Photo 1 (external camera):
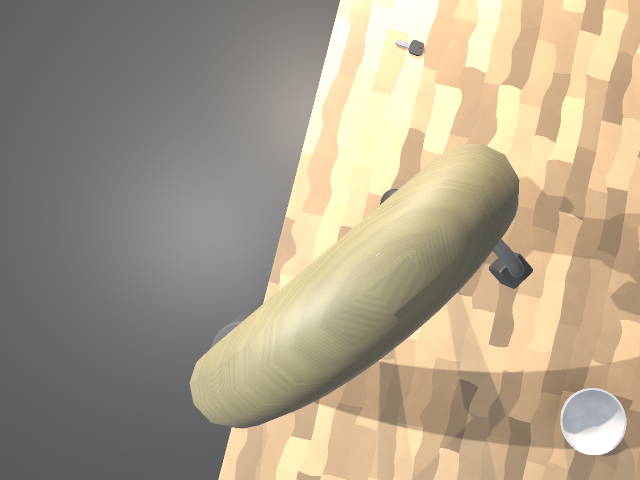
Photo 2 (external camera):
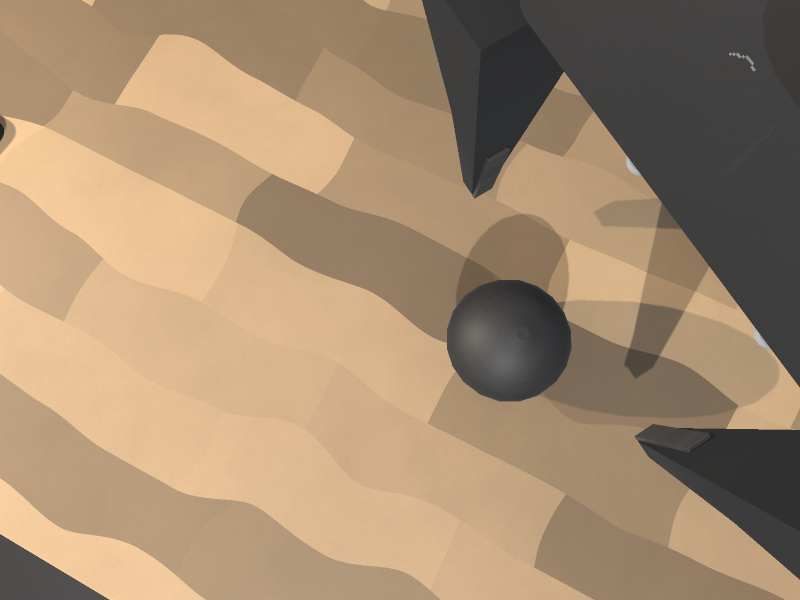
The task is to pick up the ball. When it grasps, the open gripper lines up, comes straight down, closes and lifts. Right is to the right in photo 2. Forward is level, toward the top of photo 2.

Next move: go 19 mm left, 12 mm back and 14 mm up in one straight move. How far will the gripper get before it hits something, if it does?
All the way
